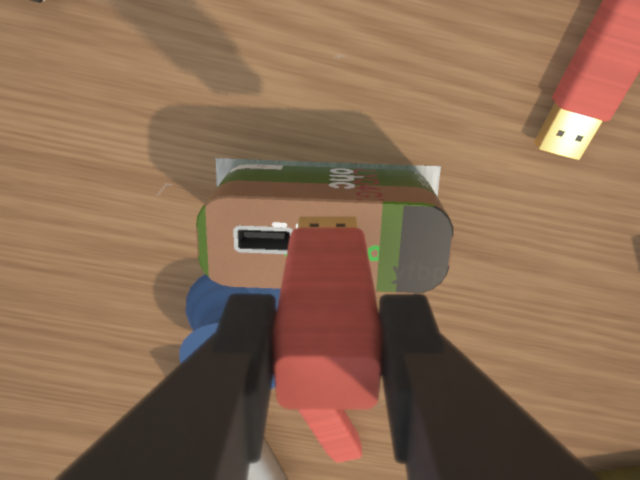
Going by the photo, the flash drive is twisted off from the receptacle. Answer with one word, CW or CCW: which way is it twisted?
CCW
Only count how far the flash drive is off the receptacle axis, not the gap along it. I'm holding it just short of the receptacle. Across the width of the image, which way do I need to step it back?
To the left.
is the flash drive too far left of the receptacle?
no
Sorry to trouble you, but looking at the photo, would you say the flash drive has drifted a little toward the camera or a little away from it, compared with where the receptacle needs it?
toward
